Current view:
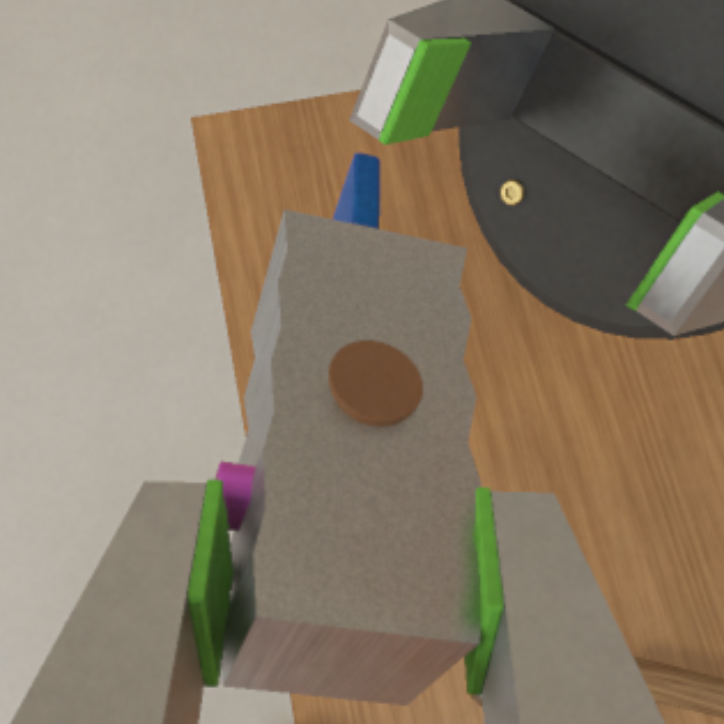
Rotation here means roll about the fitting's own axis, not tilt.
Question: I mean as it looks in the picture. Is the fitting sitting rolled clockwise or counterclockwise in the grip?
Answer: clockwise
